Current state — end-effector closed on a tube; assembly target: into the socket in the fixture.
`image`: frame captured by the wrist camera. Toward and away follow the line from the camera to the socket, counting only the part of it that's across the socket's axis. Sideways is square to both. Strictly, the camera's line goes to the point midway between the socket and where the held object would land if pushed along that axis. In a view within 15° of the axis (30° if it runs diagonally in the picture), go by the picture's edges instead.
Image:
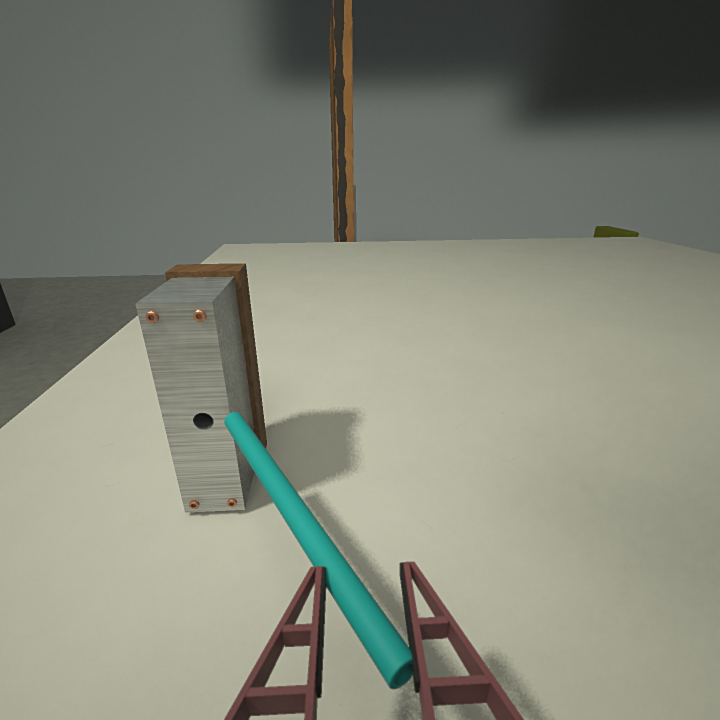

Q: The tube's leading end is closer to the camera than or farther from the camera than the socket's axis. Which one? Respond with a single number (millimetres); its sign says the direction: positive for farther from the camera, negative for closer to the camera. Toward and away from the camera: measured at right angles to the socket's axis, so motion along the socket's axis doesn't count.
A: -8
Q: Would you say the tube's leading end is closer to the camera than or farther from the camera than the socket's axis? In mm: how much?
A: Closer, 8 mm
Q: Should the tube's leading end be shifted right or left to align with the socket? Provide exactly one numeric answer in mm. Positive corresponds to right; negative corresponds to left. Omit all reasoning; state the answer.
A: -12
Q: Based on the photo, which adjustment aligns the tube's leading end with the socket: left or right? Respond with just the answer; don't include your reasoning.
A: Left
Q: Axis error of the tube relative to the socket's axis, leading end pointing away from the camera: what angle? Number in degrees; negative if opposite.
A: 15.3
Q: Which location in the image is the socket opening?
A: (203, 421)
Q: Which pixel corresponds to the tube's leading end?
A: (233, 420)
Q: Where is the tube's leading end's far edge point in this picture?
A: (230, 428)
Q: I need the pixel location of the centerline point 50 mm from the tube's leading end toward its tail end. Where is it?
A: (276, 484)
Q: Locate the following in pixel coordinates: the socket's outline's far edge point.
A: (200, 428)
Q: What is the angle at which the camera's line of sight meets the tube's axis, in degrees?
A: 32.6 degrees
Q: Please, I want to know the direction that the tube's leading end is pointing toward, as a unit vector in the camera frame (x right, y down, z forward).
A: [-0.54, -0.34, 0.77]
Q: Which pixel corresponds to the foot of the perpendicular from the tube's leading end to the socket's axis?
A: (201, 425)
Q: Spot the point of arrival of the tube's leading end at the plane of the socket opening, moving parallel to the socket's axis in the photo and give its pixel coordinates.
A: (234, 416)
